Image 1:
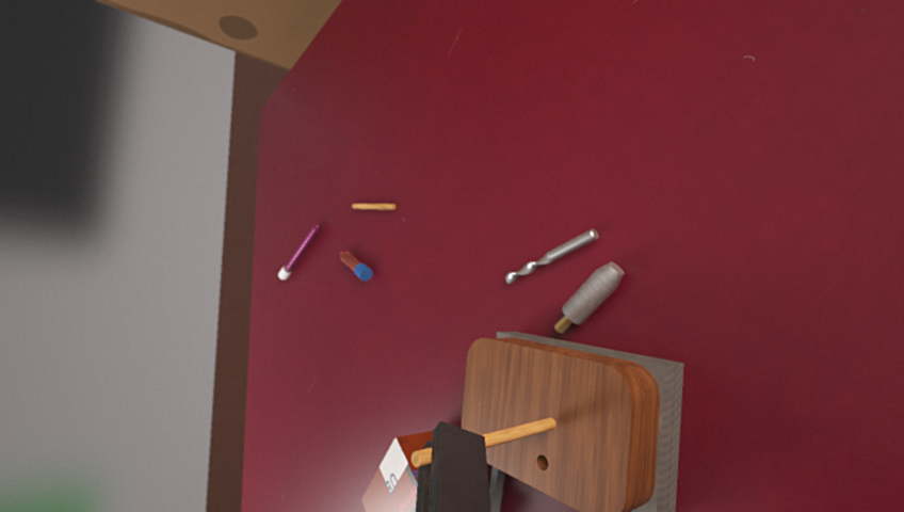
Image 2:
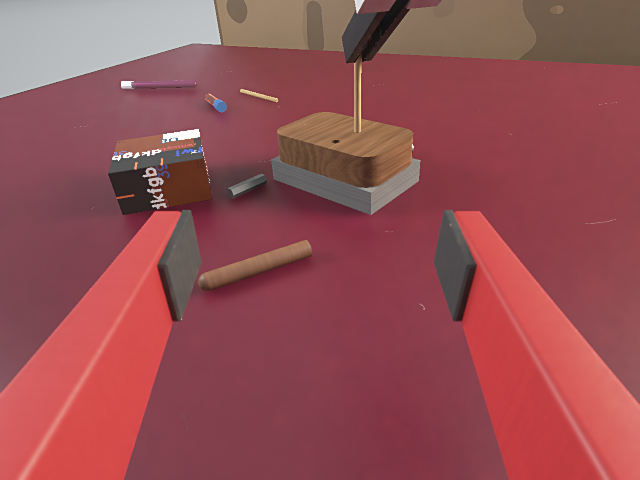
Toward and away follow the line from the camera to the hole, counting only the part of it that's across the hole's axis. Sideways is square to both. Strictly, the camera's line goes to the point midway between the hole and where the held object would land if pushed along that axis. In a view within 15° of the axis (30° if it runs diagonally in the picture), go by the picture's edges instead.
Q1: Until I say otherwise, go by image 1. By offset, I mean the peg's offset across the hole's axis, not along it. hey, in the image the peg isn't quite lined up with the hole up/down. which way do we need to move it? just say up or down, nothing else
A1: down

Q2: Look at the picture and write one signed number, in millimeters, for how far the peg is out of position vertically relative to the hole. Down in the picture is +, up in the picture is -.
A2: -12.9 mm

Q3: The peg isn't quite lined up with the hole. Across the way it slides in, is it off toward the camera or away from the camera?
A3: toward

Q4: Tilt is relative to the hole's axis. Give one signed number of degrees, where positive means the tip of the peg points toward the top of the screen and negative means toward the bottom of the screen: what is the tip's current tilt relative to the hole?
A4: 2

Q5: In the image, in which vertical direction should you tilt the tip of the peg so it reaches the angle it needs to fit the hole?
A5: Down
